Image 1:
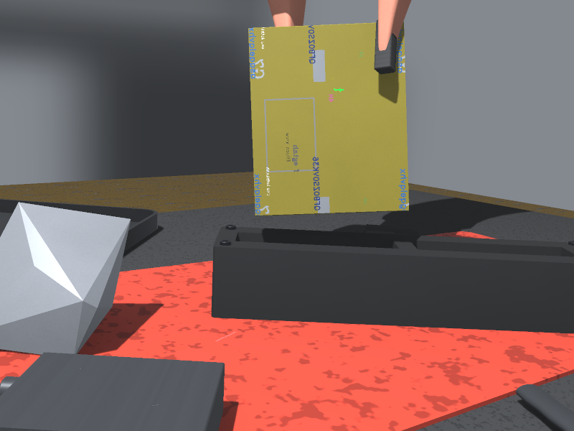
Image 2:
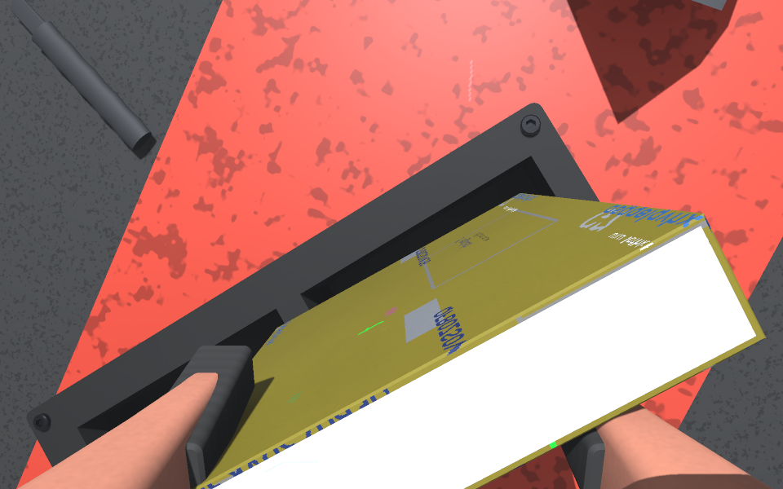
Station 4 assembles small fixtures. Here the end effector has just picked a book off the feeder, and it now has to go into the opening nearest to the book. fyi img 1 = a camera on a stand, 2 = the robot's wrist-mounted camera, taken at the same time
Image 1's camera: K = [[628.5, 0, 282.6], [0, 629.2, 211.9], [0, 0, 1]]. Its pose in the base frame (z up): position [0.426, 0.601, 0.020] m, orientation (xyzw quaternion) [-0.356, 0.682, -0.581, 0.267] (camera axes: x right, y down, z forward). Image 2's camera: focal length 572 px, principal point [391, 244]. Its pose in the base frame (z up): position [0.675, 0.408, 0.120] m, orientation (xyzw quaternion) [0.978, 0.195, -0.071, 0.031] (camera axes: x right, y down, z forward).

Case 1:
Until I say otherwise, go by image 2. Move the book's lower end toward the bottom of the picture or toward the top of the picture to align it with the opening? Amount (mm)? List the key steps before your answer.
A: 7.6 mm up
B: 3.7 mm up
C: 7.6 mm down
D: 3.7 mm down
Leading end at [411, 286], opening at [429, 256]
Gap along the axis ≈ 13.8 mm
Pushed straight in, it lands at [416, 281]
Its miss has a component of 25.1 px toward the bottom of the picture
Scale that way ≈ 3.29 px/mm
Offset = 25.1 / 3.29 = 7.6 mm
Answer: A

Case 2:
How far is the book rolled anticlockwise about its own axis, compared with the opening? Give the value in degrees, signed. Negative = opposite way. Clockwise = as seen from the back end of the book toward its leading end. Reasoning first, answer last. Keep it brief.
Across its leading end, its midline runs from [291, 352] to [534, 218]
Matched to the opening, that would run from [294, 355] to [531, 214]
So it's rolled about 2° clockwise
Answer: -2

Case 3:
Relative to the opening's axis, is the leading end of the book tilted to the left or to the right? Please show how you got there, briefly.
Leading end at [411, 286]
50 mm back along its center line: [418, 334]
If it were straight, that would be at [380, 313]
The difference has a component of 37.2 px to the right
At about 5.13 px/mm, that's 37.2 / 5.13 = 7.3 mm
Its back end leans asin(7.3 / 50) = 8° that way, so its leading end points to the left
Answer: Left

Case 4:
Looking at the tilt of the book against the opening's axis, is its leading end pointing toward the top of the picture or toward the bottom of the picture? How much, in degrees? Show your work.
Leading end at [411, 286]
50 mm back along its center line: [418, 334]
If it were straight, that would be at [380, 313]
The difference has a component of 20.6 px toward the bottom of the picture
At about 5.14 px/mm, that's 20.6 / 5.14 = 4.0 mm
Its back end leans asin(4.0 / 50) = 5° that way, so its leading end points toward the top of the picture
Answer: Up, 5°

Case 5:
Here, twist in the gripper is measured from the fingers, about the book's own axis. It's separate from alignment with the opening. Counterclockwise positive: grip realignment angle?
-29°
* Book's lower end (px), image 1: [331, 212]
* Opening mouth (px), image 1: [316, 240]
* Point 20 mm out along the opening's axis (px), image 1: [318, 201]
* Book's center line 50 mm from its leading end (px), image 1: [327, 115]
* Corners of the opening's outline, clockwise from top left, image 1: [237, 232], [391, 239], [399, 248], [235, 241]
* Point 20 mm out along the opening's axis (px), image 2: [422, 260]
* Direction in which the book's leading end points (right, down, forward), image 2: [0.01, -0.11, 0.99]
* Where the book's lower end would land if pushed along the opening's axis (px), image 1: [329, 238]

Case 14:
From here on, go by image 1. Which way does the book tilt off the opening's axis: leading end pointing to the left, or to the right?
Right

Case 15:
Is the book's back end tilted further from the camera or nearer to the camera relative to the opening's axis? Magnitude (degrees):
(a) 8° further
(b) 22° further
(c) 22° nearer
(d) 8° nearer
a

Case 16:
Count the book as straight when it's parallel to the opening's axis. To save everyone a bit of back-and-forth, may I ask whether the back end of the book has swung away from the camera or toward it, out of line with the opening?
Away

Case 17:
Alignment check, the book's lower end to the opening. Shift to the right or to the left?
Left
